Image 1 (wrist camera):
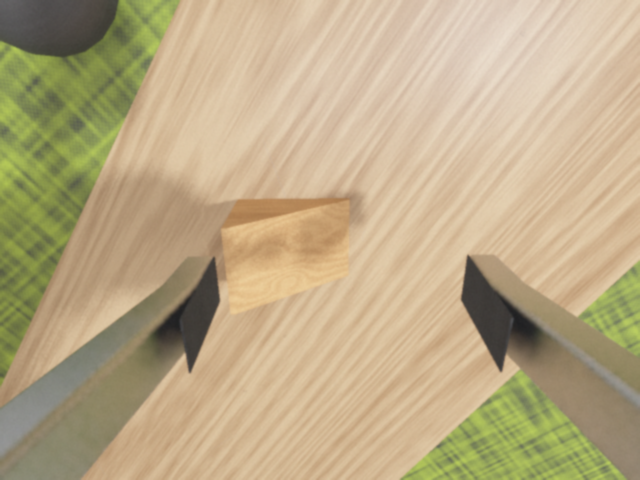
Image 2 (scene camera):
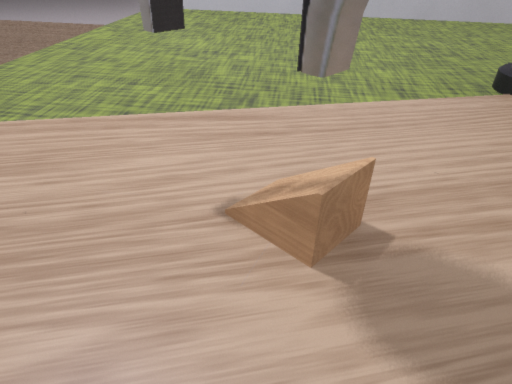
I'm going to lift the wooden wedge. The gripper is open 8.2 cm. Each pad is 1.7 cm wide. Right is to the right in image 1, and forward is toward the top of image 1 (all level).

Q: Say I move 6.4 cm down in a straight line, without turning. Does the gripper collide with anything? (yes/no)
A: yes
